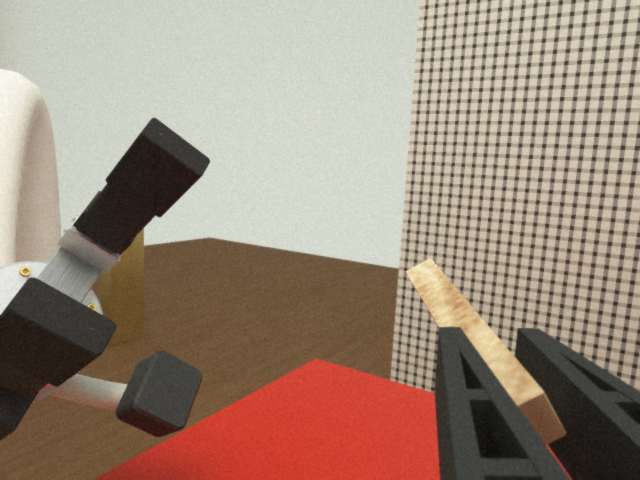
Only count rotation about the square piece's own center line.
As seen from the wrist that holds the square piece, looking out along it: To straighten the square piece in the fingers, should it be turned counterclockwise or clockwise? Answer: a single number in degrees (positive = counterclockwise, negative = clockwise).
-31.5
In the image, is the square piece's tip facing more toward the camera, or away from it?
away
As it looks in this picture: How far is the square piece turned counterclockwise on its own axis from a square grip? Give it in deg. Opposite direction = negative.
31.5
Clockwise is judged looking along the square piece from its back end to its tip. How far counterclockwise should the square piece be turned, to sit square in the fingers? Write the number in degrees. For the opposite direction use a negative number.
-31.5
